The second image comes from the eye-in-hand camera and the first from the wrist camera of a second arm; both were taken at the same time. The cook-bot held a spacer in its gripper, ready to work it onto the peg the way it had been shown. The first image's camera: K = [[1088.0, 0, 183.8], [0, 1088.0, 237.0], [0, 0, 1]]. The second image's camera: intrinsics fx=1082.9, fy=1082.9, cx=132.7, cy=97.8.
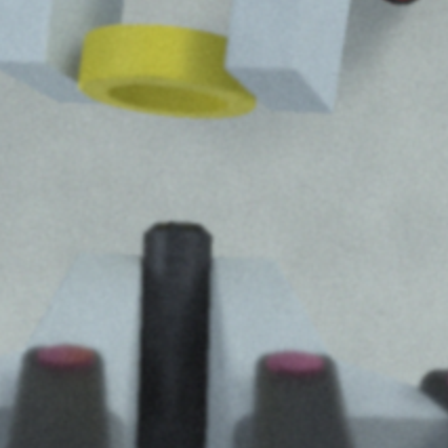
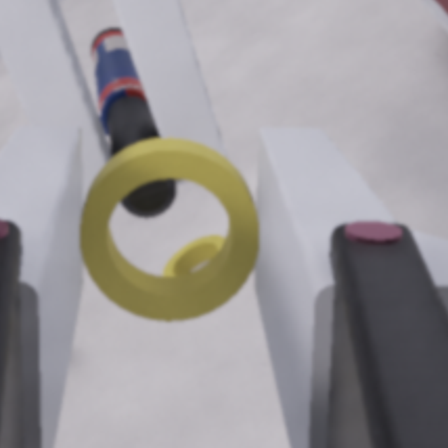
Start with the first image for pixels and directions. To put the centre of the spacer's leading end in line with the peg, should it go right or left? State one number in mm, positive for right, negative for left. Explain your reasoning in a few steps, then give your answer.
Leading end at (166,99), peg at (178,224)
Gap along the axis ≈ 15.4 mm
Pushed straight on, it lands at (162,223)
Its miss has a component of 15.5 px left
Scale that way ≈ 8.19 px/mm
Offset = 15.5 / 8.19 = 1.9 mm
=> +1.9

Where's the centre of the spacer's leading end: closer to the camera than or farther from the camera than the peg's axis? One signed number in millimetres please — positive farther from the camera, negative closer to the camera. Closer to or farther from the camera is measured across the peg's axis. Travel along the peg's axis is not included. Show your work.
The first image: leading end at (166,99), peg at (178,224)
The second image: leading end at (169,220), peg at (147,192)
Let g be the gap along the axis, d the offset away from the first image's camera, and s the offset to the right in the first image
s ≈ -1.9 mm
In the first image it looks 15.4 mm out along the axis: 0.99 g - 0.12 d = 15.4
In the second image it looks 4.1 mm out along the axis: 0.32 g + 0.94 d + 0.11 s = 4.1
Solving: g = 15.5 mm, d = -0.7 mm
=> -0.7

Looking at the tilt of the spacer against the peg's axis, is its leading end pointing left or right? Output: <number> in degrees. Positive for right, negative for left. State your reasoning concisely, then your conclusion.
Leading end at (166,99)
10 mm back along its center line: (175,20)
If it were straight, that would be at (169,20)
The difference has a component of 6.2 px right
At about 8.04 px/mm, that's 6.2 / 8.04 = 0.8 mm
Its back end leans asin(0.8 / 10) = 5° that way, so its leading end points left
=> -5

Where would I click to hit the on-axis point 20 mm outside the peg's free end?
(183,65)

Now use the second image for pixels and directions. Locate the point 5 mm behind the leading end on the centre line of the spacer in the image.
(169,234)

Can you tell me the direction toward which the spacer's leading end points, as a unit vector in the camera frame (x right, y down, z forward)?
[0.02, -0.22, 0.97]

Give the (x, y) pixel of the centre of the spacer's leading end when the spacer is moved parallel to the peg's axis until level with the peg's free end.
(159,184)
